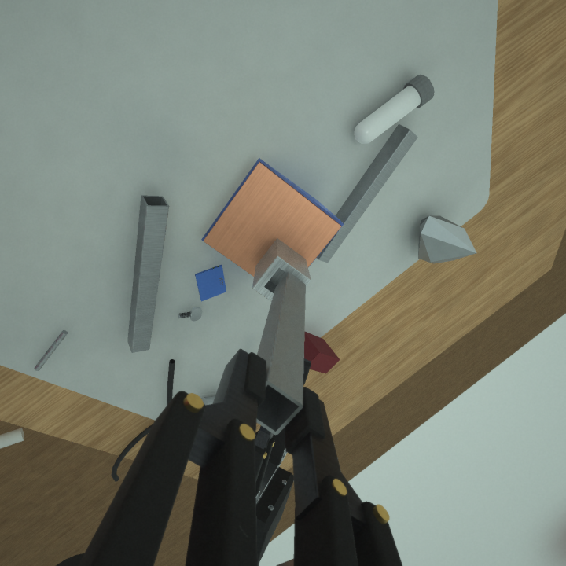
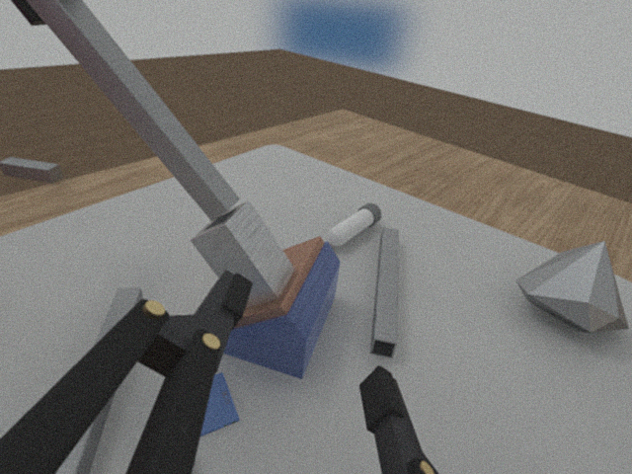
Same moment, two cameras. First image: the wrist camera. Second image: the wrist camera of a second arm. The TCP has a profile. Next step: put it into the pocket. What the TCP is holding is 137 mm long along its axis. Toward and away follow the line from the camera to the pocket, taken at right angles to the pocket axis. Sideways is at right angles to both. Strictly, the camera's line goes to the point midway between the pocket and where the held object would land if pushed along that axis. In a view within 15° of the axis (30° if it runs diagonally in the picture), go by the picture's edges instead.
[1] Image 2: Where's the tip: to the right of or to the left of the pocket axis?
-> Right

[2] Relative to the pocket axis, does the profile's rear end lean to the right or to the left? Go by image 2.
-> Left

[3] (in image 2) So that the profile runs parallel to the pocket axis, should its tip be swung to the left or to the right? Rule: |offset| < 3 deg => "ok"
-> Left

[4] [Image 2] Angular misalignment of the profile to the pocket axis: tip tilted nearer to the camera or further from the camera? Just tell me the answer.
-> Nearer

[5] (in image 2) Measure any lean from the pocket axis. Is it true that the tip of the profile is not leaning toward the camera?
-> No

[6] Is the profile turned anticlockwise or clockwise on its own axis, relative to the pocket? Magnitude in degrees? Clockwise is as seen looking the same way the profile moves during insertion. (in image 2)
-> 0.0 deg
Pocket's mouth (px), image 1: [281, 284]
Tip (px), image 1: [290, 286]
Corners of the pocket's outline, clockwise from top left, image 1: [279, 267], [299, 282], [284, 300], [264, 286]
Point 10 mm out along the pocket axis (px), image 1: [281, 289]
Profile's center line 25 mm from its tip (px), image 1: [288, 298]
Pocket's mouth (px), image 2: [220, 219]
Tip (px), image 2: [226, 210]
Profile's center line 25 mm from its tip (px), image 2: [196, 173]
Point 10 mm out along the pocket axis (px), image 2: [209, 205]
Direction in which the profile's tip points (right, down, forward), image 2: [0.57, 0.77, 0.29]
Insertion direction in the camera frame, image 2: [0.50, 0.80, 0.33]
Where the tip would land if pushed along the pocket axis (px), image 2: [228, 214]
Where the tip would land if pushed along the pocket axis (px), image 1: [290, 285]

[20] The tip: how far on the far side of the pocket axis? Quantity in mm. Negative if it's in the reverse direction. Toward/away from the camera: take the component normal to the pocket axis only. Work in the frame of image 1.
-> 1.0
